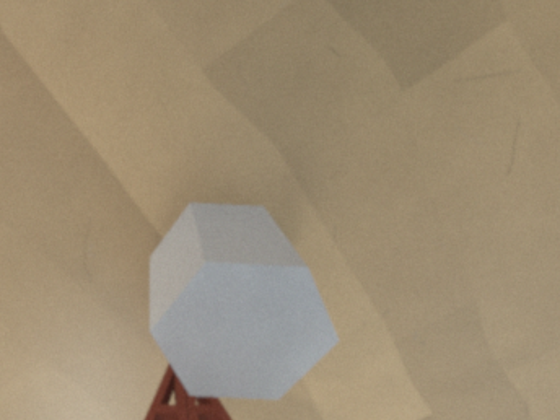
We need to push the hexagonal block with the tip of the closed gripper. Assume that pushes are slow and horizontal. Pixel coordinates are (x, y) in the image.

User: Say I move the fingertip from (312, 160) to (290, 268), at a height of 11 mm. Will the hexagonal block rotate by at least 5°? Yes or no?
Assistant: Yes

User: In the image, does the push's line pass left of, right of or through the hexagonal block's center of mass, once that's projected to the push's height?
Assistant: Right of it

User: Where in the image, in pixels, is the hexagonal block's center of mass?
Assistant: (230, 292)

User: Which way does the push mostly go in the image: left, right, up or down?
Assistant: down
